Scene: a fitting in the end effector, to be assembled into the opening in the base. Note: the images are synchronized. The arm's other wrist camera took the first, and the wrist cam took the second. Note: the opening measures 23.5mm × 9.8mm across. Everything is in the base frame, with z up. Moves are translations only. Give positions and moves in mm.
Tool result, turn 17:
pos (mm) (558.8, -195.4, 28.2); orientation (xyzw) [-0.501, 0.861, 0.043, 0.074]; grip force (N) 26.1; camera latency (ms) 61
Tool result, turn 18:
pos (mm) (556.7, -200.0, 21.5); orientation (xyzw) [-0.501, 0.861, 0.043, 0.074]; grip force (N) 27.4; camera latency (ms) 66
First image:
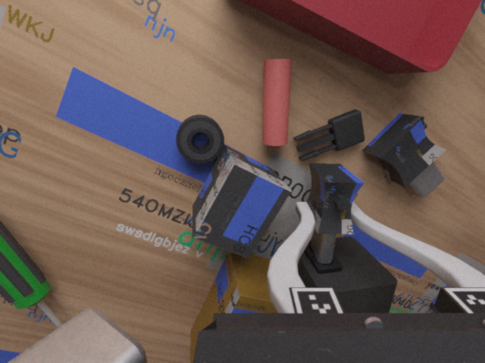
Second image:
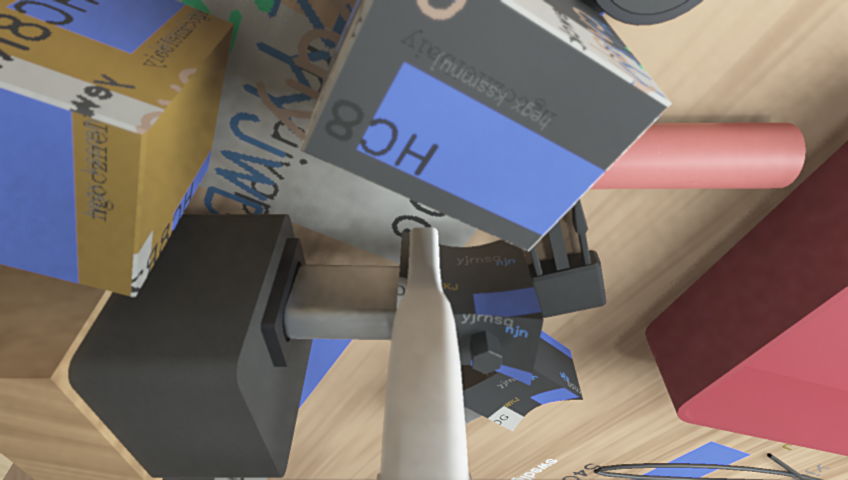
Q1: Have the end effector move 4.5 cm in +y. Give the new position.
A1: (556.7, -155.0, 21.5)
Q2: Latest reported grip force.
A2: 27.4 N
